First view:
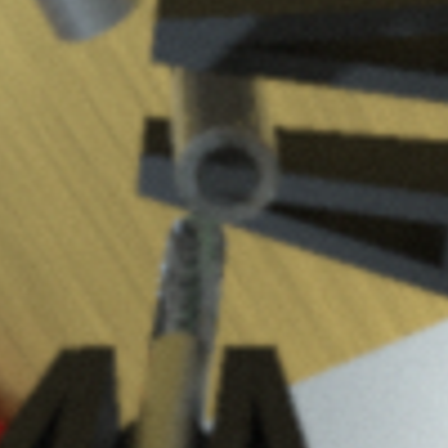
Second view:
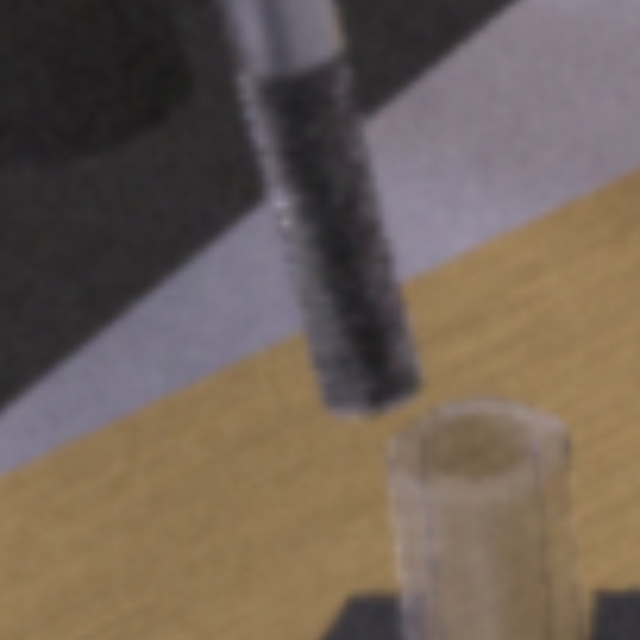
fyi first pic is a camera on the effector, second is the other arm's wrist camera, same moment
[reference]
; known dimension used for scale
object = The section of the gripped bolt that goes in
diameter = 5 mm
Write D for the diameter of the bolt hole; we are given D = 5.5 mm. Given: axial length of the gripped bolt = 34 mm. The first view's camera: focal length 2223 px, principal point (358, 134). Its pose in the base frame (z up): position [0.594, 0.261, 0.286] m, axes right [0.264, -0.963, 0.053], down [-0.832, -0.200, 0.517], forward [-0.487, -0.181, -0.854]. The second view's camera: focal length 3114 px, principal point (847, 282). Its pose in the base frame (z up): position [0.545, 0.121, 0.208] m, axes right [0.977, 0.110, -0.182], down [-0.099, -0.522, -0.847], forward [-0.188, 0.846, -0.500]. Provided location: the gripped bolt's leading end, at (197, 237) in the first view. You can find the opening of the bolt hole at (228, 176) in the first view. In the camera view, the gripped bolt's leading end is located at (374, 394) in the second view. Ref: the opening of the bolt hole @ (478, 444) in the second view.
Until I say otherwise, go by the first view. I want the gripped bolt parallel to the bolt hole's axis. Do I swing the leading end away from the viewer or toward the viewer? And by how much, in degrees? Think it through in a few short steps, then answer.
If it were straight, the gripped bolt would be seen about 24° from end-on
It's seen about 32° from end-on
Its back end leans 32 - 24 = 8° away from the viewer, so its leading end points toward the viewer
Final answer: away, 8 degrees
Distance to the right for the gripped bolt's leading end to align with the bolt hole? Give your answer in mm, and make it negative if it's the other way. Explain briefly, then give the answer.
Leading end at (197, 237), bolt hole at (228, 176)
Gap along the axis ≈ 1.6 mm
Pushed straight in, it lands at (197, 229)
Its miss has a component of 35.5 px to the left
Scale that way ≈ 12.26 px/mm
Offset = 35.5 / 12.26 = 2.9 mm
Final answer: +2.9
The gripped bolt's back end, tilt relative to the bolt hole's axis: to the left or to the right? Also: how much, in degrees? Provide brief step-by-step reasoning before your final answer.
Leading end at (197, 237)
20 mm back along its center line: (176, 379)
If it were straight, that would be at (206, 349)
The difference has a component of 32.3 px to the left
At about 13.68 px/mm, that's 32.3 / 13.68 = 2.4 mm
Its back end leans asin(2.4 / 20) = 7° that way, so its leading end points to the right
Final answer: left, 7 degrees
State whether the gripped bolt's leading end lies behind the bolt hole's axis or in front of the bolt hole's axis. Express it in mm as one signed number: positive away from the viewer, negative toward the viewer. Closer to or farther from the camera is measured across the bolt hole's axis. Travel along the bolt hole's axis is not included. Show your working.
The first view: leading end at (197, 237), bolt hole at (228, 176)
The second view: leading end at (374, 394), bolt hole at (478, 444)
Let g be the gap along the axis, d the offset away from the first view's camera, and s the offset to the right in the first view
s ≈ -2.9 mm
In the first view it looks 4.7 mm out along the axis: 0.39 g + 0.92 d + 0.02 s = 4.7
In the second view it looks 2.8 mm out along the axis: 0.83 g - 0.03 d - 0.56 s = 2.8
Solving: g = 1.6 mm, d = 4.5 mm
Final answer: +4.5
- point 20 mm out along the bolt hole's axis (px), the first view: (239, 282)
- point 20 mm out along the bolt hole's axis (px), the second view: (443, 63)
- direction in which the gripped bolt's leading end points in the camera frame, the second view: [0.15, 0.89, 0.44]
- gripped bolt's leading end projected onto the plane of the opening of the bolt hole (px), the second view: (377, 422)
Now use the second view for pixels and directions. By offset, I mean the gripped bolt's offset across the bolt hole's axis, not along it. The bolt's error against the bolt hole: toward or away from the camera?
Away
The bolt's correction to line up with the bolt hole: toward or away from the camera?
Toward
